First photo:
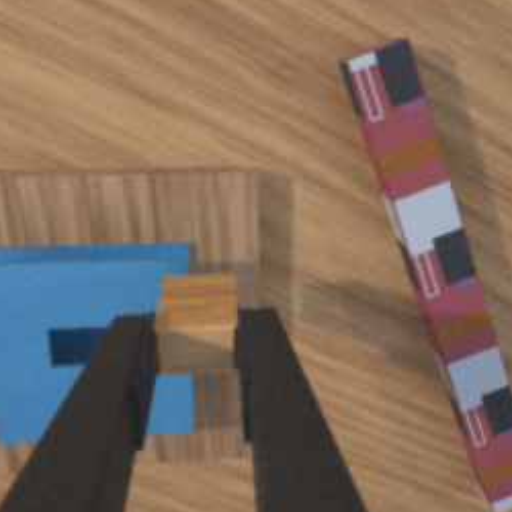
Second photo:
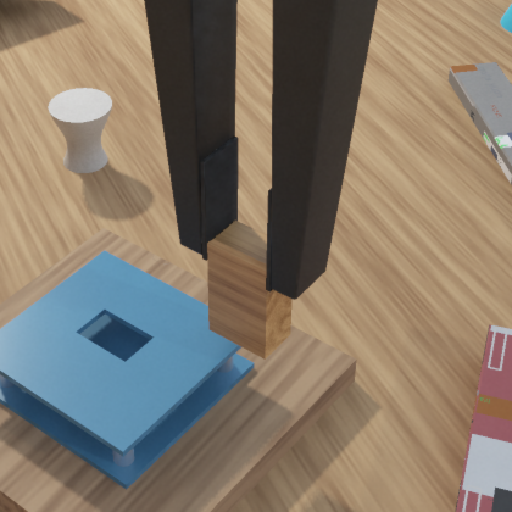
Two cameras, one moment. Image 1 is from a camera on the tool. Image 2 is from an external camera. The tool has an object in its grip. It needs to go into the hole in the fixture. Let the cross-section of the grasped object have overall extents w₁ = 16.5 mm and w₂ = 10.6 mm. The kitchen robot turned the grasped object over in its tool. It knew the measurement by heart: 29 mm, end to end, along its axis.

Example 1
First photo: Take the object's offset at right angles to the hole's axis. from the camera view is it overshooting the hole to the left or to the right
to the right
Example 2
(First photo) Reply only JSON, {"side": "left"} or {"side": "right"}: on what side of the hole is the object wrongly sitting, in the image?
{"side": "right"}
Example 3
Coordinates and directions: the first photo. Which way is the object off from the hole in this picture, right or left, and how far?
Right, 24.2 mm
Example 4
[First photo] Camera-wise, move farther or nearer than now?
Farther
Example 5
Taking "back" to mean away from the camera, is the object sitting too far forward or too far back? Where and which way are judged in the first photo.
too far forward
